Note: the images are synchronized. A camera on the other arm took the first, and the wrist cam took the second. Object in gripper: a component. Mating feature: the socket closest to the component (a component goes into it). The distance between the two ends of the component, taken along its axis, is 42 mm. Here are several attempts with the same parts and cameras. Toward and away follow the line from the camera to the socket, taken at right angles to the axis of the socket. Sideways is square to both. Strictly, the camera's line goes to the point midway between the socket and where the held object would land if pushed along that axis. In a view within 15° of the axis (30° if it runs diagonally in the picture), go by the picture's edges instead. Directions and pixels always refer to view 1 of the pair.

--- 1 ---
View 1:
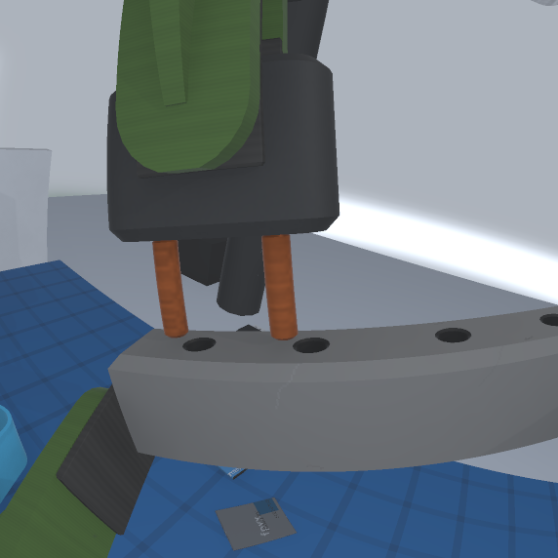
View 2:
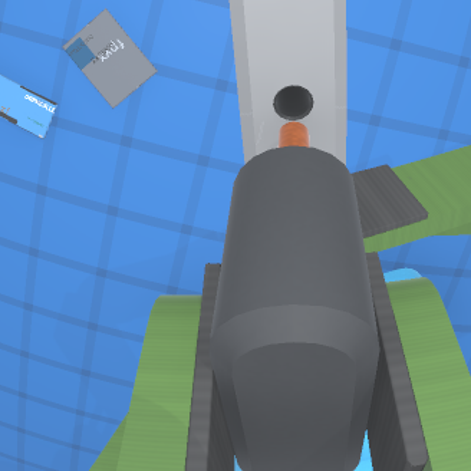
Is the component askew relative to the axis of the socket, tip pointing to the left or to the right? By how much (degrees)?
left, 1°
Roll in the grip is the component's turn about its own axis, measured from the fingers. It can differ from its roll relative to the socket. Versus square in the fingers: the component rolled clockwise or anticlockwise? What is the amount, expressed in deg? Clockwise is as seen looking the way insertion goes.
0°
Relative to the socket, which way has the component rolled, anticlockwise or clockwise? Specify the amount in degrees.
0°
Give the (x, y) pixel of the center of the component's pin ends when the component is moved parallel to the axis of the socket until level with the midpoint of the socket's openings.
(229, 344)
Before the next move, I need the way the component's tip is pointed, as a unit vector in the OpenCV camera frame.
[0.06, 1.00, 0.05]
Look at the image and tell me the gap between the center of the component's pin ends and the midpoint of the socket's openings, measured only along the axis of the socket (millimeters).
1.5 mm

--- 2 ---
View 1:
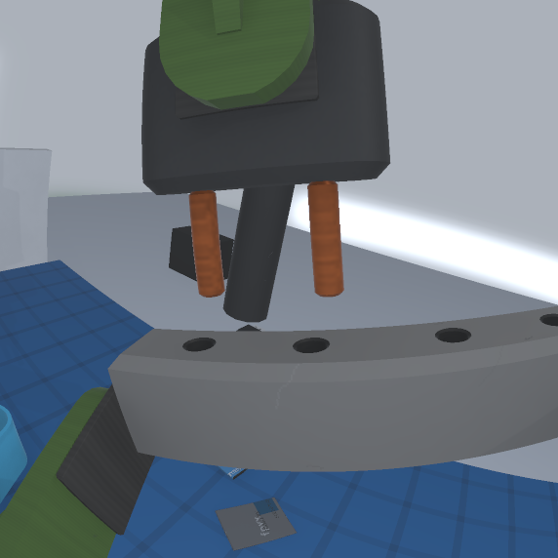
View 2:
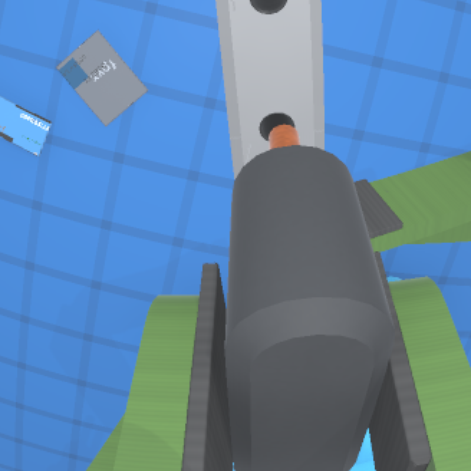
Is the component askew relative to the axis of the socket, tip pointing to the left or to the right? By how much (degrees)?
0°
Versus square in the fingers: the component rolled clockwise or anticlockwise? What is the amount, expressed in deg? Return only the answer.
clockwise, 4°
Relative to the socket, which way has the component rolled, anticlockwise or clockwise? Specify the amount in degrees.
clockwise, 4°
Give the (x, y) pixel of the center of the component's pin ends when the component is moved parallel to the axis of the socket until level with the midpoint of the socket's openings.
(274, 345)
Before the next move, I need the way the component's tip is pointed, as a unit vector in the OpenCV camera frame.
[0.06, 0.99, 0.08]
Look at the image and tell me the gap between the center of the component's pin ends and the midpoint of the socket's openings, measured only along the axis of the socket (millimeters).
8.5 mm

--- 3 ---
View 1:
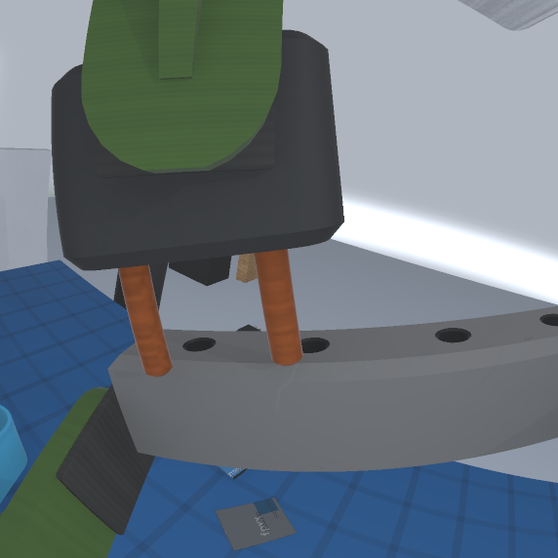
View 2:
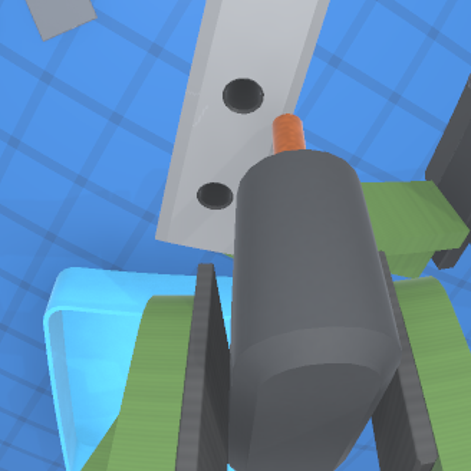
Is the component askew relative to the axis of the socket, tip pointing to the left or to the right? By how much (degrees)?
right, 2°
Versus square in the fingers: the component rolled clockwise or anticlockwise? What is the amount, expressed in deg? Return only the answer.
clockwise, 7°
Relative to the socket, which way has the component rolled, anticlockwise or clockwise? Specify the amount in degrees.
anticlockwise, 11°
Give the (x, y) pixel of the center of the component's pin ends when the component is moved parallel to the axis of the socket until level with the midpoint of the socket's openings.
(222, 371)
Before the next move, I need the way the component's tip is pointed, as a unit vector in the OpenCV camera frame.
[0.10, 0.99, 0.12]
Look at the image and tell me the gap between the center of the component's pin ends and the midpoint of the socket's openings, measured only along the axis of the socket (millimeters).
0.6 mm
